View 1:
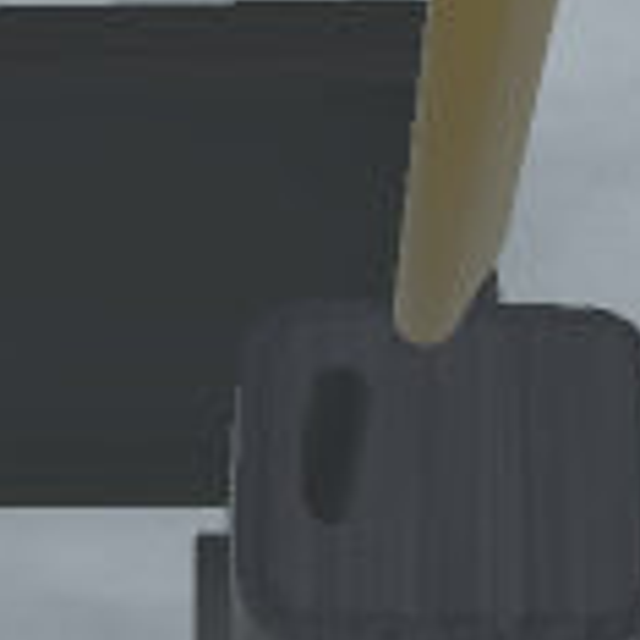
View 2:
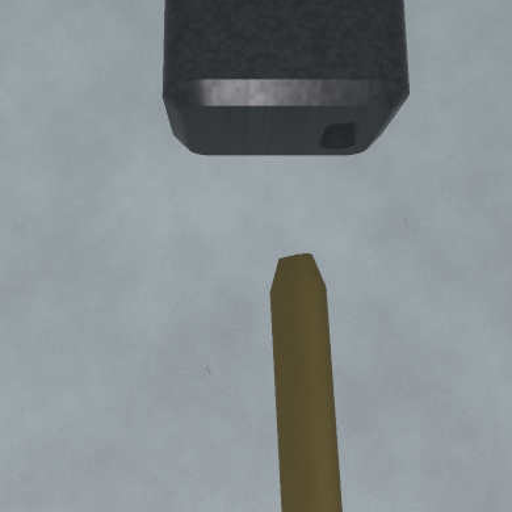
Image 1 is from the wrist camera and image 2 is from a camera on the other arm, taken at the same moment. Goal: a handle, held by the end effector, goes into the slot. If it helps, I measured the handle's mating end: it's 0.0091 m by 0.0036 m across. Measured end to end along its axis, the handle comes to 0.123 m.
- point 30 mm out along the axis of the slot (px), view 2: (351, 398)
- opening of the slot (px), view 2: (340, 136)
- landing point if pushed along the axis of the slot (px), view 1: (424, 371)
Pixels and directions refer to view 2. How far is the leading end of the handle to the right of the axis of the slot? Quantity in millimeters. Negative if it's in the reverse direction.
-6
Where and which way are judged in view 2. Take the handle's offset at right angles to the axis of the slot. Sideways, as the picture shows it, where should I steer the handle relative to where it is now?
Further right
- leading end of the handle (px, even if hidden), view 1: (445, 297)
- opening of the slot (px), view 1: (338, 445)
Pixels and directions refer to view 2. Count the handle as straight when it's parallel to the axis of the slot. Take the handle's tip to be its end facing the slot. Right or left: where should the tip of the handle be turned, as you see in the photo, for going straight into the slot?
right
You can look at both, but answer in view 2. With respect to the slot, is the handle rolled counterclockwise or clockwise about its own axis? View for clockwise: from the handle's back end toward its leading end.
clockwise
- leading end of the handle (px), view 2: (295, 256)
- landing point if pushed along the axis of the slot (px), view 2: (292, 148)
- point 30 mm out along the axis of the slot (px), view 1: (372, 279)
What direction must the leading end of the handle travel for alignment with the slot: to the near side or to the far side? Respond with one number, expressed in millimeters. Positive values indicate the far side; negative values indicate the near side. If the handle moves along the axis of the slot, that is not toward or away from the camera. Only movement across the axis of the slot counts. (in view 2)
-4
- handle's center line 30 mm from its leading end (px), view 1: (482, 80)
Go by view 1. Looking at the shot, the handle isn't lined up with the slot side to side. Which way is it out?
Right
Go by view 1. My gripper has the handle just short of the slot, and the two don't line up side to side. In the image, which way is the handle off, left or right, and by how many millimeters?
Right, 4 mm
